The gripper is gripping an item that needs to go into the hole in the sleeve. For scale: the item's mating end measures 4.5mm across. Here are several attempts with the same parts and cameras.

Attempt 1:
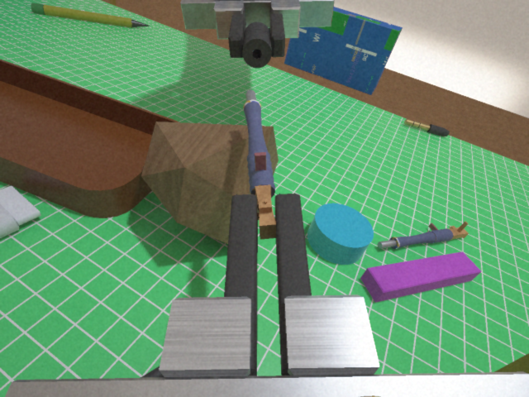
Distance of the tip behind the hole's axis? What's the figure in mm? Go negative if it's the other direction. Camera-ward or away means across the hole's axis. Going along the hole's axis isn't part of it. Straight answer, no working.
0.3
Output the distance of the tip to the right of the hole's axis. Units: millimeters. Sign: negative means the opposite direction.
-2.8
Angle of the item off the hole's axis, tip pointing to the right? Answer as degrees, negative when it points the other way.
-4.9
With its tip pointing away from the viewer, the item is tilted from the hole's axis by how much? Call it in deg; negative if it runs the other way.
0.6
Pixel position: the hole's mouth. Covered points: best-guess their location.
[257, 54]
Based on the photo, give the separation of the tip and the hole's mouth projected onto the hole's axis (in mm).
40.7

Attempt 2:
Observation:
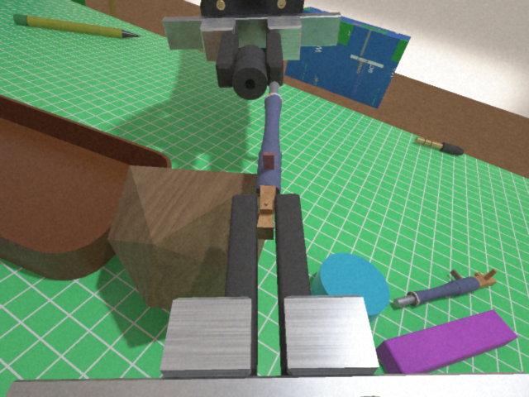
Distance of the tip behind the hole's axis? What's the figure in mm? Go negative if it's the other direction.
-0.4
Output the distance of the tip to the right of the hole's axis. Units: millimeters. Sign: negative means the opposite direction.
11.2
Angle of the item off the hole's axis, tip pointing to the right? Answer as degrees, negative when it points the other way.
3.7
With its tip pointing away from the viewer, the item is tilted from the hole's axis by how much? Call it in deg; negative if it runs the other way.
-3.5
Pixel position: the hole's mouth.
[249, 84]
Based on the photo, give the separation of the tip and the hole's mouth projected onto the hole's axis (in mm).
2.3

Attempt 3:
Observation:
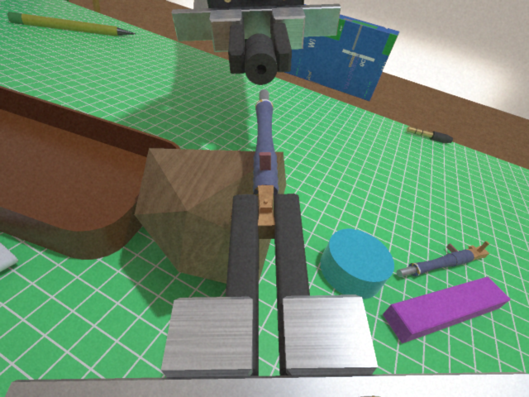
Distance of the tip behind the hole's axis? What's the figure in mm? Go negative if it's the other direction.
3.2
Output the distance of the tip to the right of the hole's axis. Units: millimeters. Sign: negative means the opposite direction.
0.3
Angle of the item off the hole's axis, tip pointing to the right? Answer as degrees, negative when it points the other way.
2.4
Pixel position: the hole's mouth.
[261, 69]
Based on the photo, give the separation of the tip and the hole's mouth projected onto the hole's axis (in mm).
16.5

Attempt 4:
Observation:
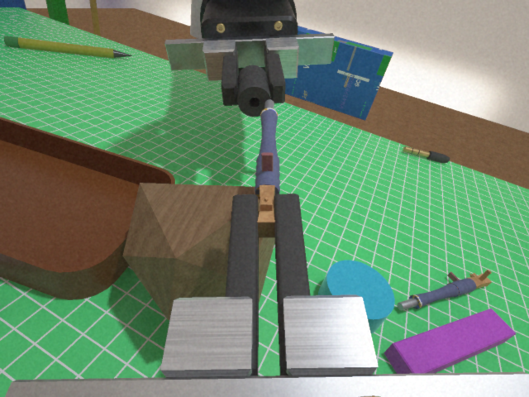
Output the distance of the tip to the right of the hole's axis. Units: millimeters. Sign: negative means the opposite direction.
7.1
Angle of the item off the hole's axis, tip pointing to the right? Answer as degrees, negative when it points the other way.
4.8
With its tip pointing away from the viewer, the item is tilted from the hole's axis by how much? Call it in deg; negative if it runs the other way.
2.8
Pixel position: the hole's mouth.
[254, 102]
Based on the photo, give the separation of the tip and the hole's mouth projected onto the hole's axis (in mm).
2.7

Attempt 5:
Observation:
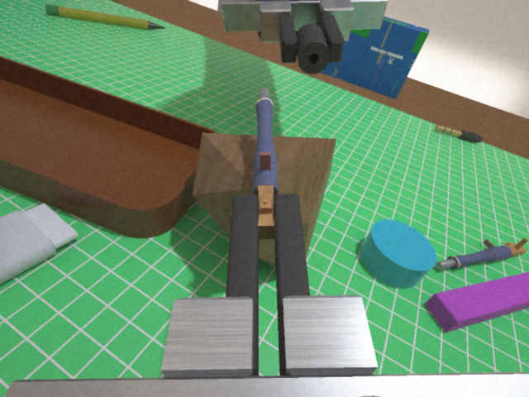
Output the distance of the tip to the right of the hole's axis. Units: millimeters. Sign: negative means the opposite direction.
-25.7
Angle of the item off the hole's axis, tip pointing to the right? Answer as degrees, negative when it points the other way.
0.2
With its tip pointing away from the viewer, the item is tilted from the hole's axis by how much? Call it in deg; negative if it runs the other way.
-0.8
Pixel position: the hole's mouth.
[313, 58]
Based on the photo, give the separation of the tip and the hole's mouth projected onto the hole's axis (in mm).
23.6

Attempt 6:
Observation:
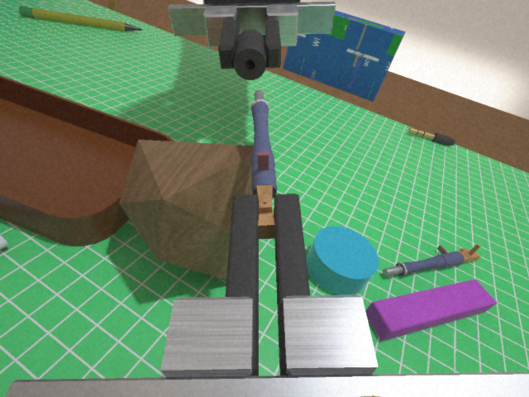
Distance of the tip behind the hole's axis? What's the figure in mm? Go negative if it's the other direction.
3.7
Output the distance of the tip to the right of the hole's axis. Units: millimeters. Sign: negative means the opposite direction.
4.7
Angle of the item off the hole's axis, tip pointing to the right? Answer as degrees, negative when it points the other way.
-1.7
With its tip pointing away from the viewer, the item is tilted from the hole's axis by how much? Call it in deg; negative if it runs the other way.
0.2
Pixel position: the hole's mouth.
[250, 65]
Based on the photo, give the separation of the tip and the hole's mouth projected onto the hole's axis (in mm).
20.1

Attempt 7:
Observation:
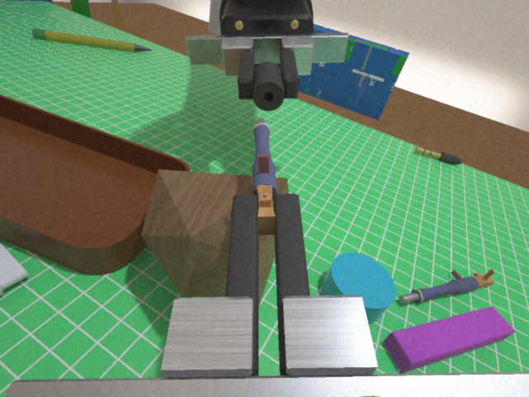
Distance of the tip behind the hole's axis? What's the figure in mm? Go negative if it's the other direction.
6.4
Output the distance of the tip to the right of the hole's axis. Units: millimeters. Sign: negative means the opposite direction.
-4.0
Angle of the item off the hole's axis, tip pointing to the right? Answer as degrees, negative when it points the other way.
-1.3
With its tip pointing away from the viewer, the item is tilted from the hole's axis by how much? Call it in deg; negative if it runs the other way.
10.7
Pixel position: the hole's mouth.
[268, 97]
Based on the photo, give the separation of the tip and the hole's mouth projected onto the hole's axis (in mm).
12.1

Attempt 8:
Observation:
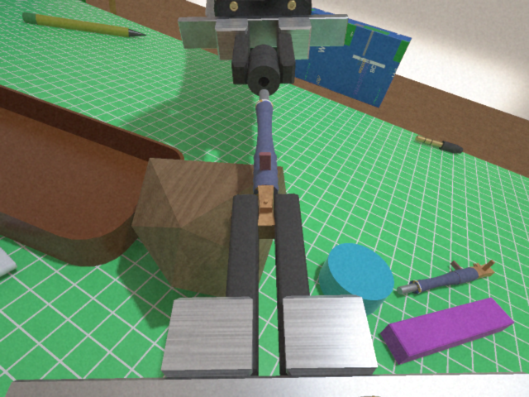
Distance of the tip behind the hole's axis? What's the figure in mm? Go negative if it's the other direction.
0.0
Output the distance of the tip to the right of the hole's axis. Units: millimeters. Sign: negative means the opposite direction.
0.0
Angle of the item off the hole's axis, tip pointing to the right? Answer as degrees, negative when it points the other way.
0.0
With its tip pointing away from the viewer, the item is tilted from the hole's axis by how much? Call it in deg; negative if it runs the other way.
0.0
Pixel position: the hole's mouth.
[263, 81]
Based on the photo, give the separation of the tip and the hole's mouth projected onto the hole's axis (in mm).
10.6
